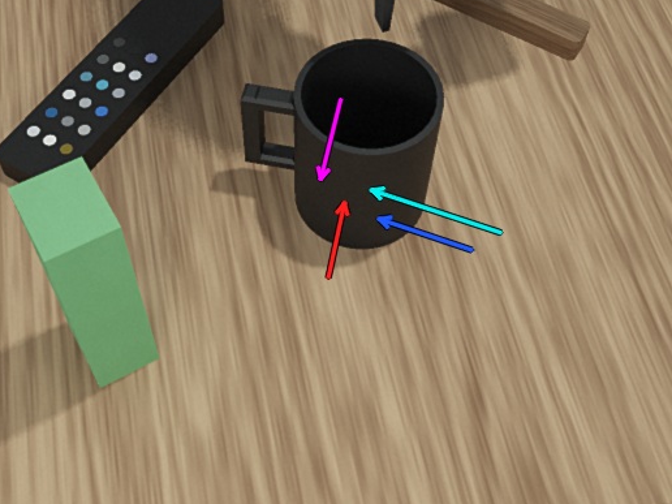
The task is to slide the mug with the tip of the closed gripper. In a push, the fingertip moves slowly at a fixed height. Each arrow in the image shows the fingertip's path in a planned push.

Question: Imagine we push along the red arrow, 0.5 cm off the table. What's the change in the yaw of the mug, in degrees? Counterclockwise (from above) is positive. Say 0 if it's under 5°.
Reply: 0
